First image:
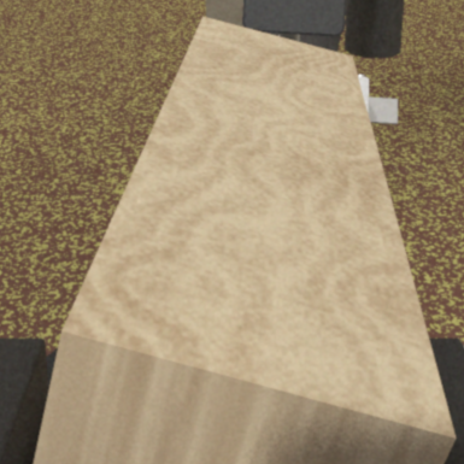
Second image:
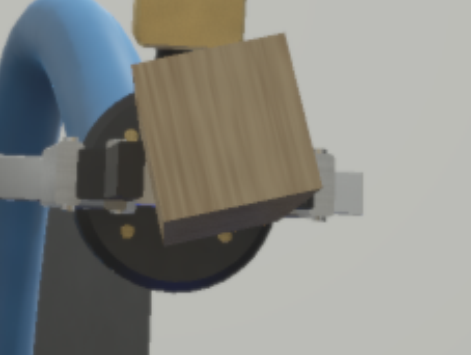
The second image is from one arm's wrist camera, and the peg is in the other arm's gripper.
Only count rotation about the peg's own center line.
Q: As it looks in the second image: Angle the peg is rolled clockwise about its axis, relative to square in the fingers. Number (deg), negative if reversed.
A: -14

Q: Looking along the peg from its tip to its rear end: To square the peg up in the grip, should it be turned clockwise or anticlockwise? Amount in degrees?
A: 14 degrees clockwise
